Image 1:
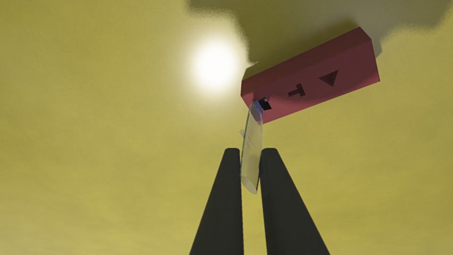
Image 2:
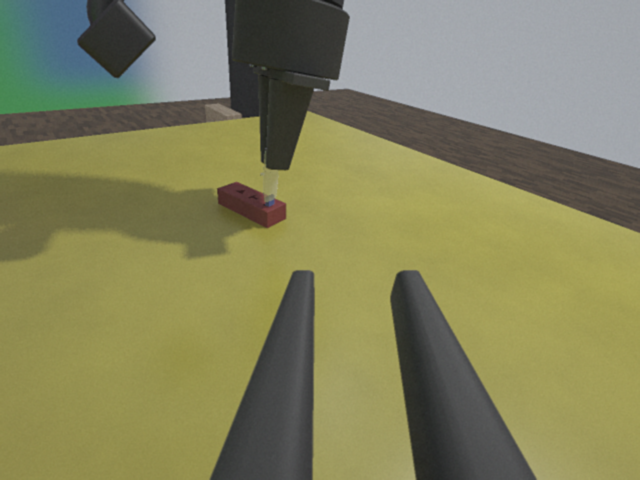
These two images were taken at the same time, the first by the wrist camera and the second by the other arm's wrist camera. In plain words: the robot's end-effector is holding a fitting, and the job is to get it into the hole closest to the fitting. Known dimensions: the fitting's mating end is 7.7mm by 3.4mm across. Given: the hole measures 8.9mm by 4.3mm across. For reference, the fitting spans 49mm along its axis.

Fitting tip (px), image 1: (257, 106)
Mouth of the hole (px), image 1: (264, 104)
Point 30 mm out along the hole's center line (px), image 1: (267, 145)
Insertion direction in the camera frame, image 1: [0.08, -0.66, 0.74]
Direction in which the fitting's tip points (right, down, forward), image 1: [0.16, -0.66, 0.73]
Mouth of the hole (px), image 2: (268, 204)
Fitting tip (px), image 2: (270, 204)
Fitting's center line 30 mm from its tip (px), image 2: (271, 171)
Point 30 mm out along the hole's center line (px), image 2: (268, 169)
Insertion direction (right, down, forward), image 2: [-0.07, 0.84, 0.53]
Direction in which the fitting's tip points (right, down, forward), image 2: [-0.11, 0.80, 0.59]
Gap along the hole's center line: 1.4 mm
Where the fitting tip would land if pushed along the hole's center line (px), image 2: (270, 206)
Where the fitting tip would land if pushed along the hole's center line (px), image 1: (257, 104)
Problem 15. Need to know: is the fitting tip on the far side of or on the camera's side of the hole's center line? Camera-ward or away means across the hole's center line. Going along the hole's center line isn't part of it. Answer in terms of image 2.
Camera's side
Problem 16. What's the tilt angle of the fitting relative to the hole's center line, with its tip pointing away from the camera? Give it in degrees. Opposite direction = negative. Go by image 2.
4
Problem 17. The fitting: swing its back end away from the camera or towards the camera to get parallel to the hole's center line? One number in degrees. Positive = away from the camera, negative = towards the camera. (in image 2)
4
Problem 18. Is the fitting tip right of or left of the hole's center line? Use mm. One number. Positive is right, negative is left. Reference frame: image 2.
1.5
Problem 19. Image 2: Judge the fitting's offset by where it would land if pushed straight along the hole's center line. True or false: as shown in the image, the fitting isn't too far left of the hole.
True
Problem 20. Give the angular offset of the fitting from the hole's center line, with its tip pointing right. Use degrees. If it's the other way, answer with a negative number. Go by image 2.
-2
